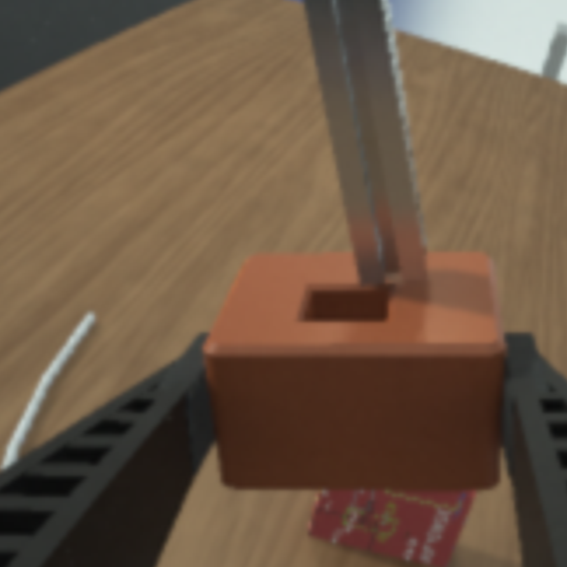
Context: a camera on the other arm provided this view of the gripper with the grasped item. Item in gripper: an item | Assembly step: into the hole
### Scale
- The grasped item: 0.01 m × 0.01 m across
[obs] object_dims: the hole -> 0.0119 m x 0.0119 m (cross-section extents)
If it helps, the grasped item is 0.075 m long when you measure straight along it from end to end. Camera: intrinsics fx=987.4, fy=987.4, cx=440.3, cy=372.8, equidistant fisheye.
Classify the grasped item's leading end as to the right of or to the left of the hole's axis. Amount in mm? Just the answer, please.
right, 7 mm
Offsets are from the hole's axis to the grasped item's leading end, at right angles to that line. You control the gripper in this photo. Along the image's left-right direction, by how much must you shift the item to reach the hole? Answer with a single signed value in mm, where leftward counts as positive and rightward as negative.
+7 mm
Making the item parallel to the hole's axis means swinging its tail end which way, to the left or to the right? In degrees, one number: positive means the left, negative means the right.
-8.1
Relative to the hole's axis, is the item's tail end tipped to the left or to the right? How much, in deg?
left, 8.1°
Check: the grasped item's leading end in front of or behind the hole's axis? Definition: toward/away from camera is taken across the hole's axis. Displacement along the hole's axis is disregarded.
behind
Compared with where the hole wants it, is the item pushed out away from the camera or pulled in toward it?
Pushed out
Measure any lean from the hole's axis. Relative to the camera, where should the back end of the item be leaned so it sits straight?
Away from the camera
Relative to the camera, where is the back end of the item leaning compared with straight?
Toward the camera
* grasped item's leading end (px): (394, 265)
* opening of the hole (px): (347, 301)
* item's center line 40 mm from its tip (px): (349, 10)
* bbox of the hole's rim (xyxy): [301, 285, 390, 319]
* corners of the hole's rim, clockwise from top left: (311, 285), (390, 285), (386, 318), (301, 319)
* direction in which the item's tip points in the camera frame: [0.13, 0.79, 0.59]
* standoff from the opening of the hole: 2 mm
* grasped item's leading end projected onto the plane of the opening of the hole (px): (395, 278)
